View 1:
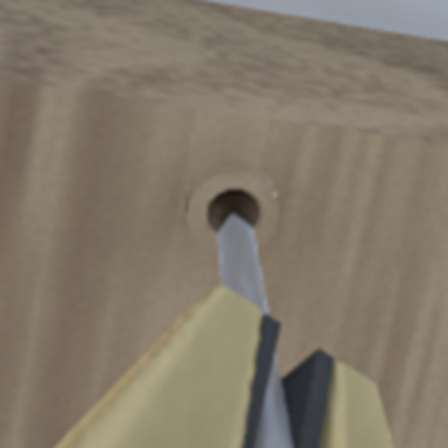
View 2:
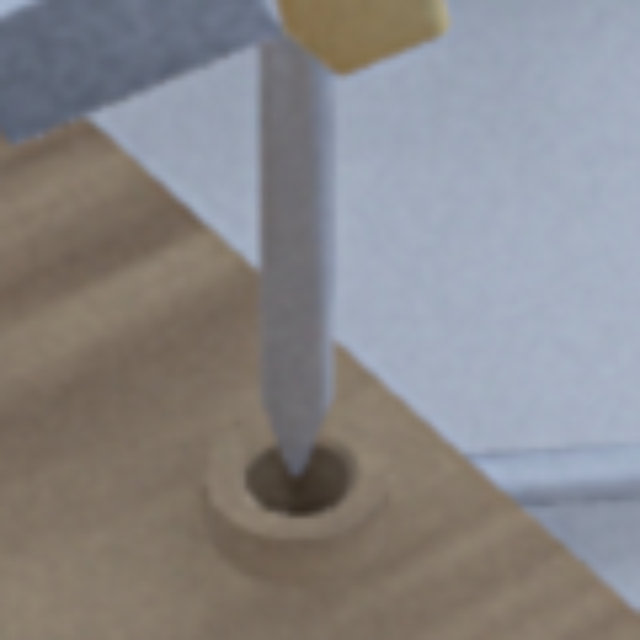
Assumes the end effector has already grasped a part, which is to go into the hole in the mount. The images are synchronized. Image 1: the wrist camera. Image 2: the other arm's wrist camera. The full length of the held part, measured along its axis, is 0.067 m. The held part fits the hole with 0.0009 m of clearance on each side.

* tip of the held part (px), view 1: [232, 216]
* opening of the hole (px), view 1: [233, 214]
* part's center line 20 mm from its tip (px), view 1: [245, 301]
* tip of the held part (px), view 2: [295, 472]
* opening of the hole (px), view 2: [298, 473]
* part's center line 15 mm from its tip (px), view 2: [296, 260]
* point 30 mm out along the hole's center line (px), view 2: [300, 32]
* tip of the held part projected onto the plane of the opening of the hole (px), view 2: [295, 474]
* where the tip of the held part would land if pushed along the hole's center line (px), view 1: [232, 215]
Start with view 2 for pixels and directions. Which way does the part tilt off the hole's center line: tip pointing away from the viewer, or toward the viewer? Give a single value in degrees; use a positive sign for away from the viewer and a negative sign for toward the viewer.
0
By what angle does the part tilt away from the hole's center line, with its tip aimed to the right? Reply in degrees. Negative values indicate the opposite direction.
0
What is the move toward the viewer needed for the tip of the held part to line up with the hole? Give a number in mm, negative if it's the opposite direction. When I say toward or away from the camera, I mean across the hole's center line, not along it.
0
